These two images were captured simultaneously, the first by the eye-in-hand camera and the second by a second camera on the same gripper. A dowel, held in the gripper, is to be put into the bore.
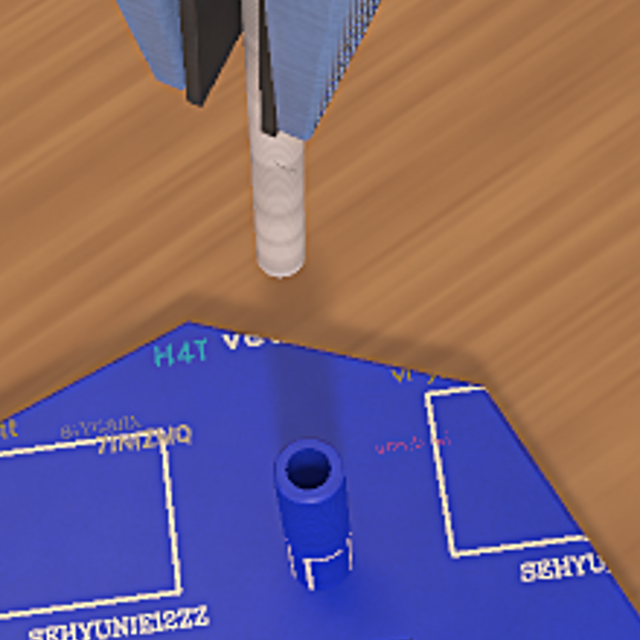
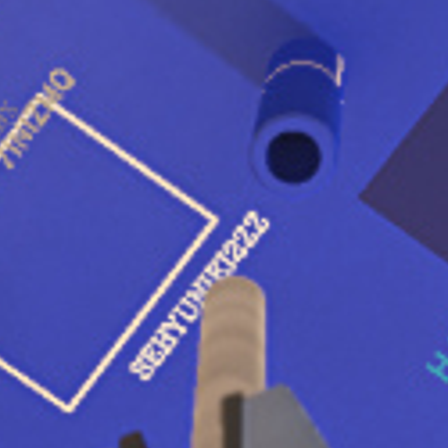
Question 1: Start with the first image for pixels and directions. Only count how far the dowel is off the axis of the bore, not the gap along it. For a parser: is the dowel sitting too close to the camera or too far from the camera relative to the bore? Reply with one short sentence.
It is too far from the camera.
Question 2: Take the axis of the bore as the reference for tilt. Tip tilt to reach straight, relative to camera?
2° toward the camera.
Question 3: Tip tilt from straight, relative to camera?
2° away from the camera.
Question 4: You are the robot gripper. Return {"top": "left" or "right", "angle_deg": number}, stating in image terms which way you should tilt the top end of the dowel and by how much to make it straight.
{"top": "left", "angle_deg": 3}
